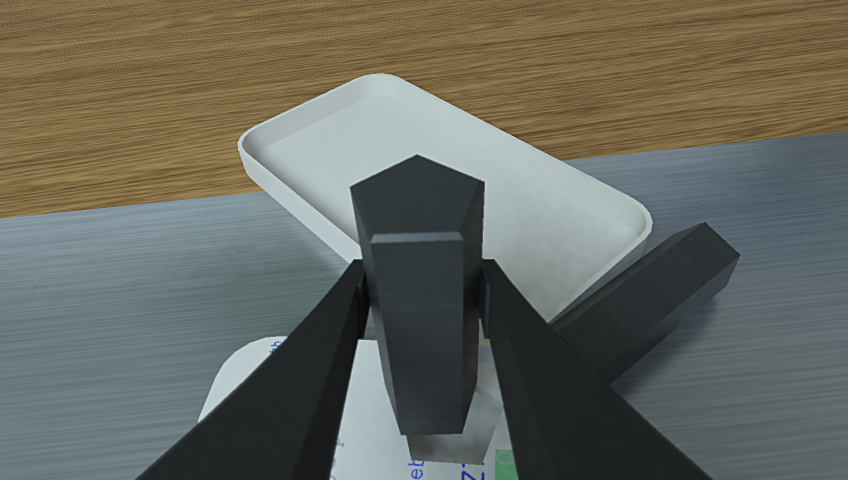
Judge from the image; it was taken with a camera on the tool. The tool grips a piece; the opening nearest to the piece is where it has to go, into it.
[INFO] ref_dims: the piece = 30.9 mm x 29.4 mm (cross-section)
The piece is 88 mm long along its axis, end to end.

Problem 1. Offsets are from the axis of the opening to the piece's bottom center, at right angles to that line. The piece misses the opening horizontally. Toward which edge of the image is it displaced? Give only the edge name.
left
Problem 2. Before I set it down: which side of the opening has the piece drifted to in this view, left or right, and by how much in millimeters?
Left, 5 millimeters
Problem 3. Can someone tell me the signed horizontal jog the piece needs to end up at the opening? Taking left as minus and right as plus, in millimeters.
+5 mm
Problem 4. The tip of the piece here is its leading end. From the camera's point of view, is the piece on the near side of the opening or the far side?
The far side.
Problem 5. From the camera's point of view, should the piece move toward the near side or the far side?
Toward the near side.
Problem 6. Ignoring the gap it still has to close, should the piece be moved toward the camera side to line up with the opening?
Yes
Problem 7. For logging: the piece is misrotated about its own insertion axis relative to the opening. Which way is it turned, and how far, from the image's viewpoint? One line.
counterclockwise 6 degrees
